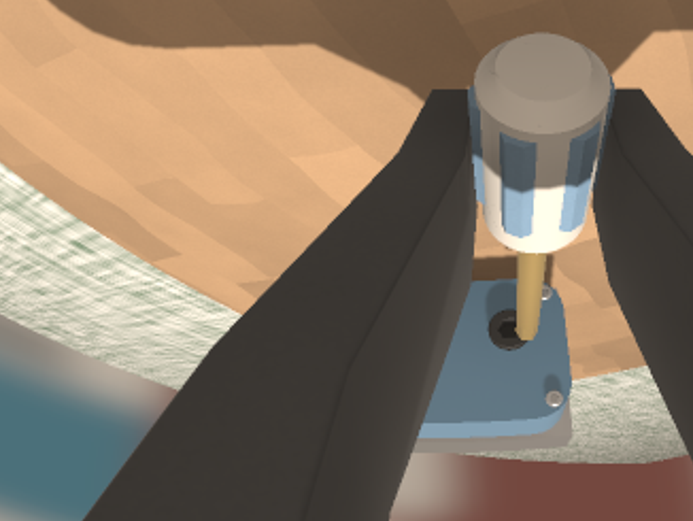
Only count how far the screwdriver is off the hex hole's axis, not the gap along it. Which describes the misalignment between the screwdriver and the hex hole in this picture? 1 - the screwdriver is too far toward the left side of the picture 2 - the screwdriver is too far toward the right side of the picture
2

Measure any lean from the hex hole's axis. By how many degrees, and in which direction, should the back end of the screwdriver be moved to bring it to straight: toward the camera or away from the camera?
2°, toward the camera

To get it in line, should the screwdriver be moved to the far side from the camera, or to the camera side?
To the far side from the camera, 3.6 mm.

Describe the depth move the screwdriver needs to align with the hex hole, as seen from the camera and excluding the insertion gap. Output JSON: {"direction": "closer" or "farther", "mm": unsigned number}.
{"direction": "farther", "mm": 3.6}

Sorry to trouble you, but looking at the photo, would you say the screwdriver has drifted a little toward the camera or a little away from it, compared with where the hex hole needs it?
toward
